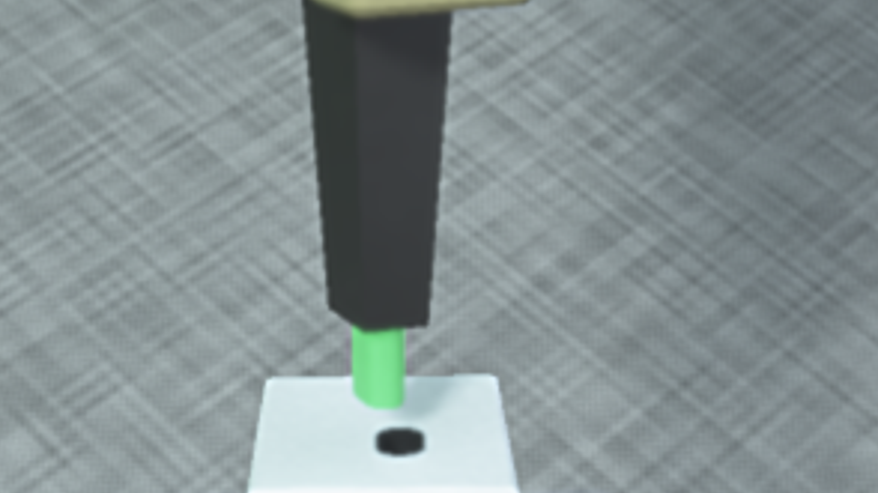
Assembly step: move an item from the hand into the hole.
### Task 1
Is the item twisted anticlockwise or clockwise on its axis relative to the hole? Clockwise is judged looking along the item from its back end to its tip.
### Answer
Anticlockwise
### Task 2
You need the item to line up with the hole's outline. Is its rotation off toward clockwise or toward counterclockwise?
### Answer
It's off toward counterclockwise.
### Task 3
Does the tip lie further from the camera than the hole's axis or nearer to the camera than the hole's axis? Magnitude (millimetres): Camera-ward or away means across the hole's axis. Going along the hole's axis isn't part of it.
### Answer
Further, 0.1 mm
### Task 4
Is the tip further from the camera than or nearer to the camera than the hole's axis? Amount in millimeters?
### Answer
Further, 0.1 mm
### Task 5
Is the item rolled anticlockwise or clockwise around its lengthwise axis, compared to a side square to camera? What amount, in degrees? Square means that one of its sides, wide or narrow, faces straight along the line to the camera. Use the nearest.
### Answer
Anticlockwise, 22 deg
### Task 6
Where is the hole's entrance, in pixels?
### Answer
(400, 441)
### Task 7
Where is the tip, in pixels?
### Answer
(378, 399)
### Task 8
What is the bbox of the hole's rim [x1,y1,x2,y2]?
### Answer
[377, 428, 423, 455]
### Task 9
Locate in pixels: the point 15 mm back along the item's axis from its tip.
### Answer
(376, 163)
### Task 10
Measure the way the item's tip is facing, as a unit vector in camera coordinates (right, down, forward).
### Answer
[0.01, 0.95, 0.32]
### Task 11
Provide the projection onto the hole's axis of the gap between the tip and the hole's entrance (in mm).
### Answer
2.8 mm
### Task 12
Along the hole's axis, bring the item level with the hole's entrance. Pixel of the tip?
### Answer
(378, 441)
